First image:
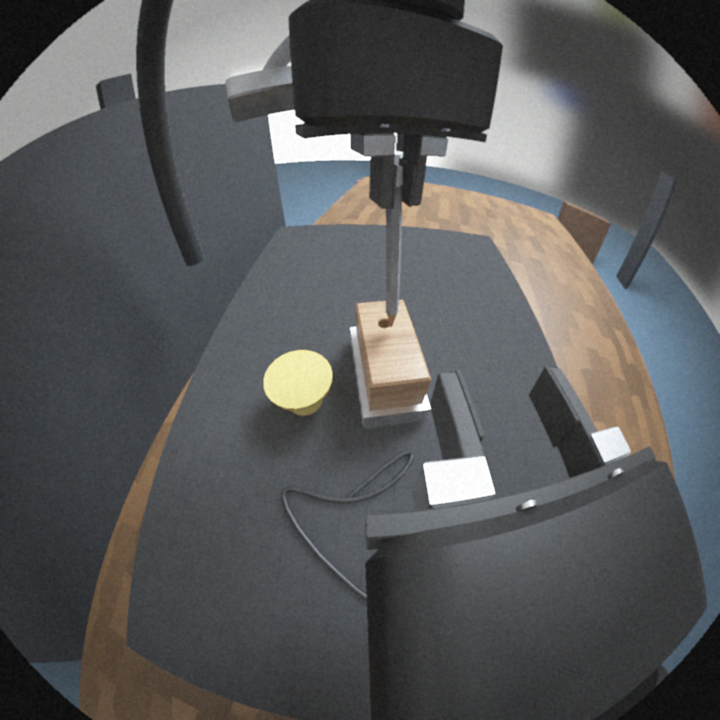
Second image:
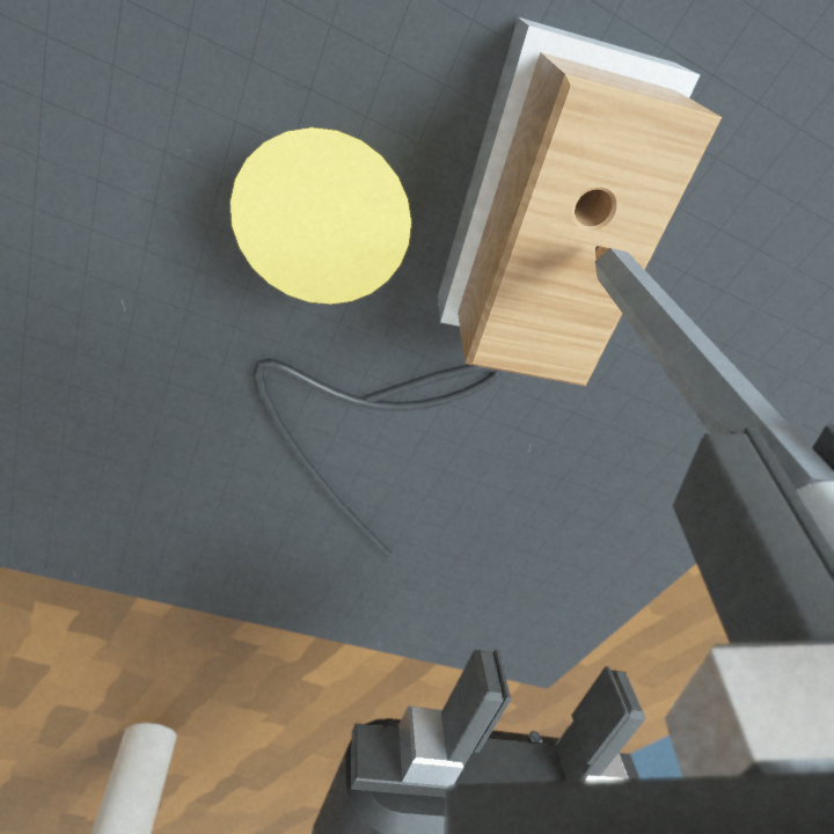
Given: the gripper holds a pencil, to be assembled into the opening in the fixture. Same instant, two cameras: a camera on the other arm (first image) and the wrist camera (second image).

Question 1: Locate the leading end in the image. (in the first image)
[391, 327]

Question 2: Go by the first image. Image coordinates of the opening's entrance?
[384, 322]

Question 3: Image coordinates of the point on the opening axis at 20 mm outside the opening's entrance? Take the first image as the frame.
[385, 304]

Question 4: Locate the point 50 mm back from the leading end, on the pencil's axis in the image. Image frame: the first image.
[393, 271]

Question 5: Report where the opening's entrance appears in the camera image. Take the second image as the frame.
[594, 209]

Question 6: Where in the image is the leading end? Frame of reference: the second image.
[597, 247]

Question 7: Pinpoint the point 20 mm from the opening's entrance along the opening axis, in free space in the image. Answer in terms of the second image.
[613, 237]

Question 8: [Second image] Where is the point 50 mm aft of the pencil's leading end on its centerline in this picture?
[658, 321]

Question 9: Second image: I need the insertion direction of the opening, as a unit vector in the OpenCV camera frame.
[-0.02, -0.63, 0.78]

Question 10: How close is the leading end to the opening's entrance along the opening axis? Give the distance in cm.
0.4 cm

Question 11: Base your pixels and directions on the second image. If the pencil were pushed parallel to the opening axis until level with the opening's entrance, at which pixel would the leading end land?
[594, 242]

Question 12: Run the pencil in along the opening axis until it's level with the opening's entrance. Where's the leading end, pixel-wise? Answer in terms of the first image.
[391, 330]

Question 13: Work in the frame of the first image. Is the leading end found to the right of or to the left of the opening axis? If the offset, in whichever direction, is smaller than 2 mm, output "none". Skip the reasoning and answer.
Right

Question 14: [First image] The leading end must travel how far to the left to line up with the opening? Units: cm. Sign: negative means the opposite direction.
0.6

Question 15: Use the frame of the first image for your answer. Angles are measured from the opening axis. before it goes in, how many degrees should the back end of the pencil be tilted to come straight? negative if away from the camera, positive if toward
+4.5°

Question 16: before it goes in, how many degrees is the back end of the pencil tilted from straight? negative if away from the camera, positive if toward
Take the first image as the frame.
-4.5°

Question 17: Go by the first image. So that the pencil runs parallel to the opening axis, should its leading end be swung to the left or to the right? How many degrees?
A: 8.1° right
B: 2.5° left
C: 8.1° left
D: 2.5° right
B

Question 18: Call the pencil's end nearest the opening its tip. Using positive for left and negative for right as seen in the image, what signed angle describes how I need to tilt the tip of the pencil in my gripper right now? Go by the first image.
2.5°

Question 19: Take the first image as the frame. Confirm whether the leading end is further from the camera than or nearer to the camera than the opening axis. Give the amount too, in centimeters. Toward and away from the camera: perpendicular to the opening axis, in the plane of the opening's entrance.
Nearer, 0.8 cm

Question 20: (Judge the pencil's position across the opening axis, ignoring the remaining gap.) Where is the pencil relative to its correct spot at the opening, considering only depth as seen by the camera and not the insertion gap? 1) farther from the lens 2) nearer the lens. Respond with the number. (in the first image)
2
